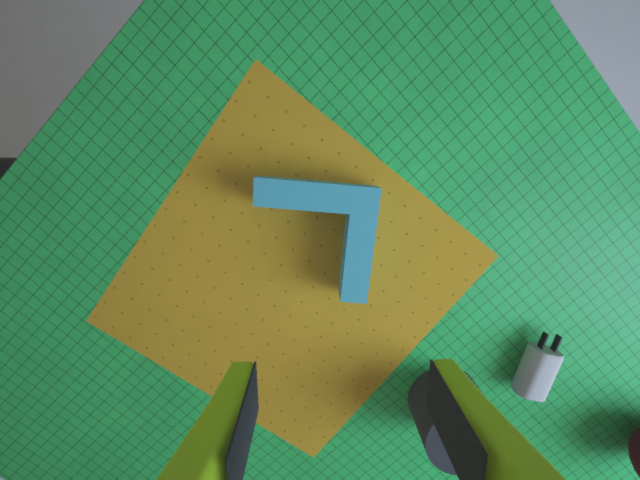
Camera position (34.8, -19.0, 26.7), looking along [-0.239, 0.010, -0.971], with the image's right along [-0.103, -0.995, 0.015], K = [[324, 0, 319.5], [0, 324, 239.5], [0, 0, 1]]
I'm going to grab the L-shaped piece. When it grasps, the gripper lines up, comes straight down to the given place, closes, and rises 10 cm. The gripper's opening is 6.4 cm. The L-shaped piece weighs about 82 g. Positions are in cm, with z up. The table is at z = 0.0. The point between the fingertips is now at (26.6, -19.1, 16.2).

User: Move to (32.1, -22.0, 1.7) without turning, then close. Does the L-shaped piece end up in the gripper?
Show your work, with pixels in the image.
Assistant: Open fingertips: (316, 191) and (399, 191)
Their height above the table: 1.7 cm
Way in: a finger hits the L-shaped piece at (316, 182).
Answer: No

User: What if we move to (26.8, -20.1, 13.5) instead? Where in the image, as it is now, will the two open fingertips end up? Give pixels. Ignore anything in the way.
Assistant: (287, 338) and (427, 336)

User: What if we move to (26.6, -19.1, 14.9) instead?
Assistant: (263, 363) and (416, 361)

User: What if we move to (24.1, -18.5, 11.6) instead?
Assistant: (267, 367) and (388, 366)

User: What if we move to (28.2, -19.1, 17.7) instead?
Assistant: (242, 373) and (442, 371)
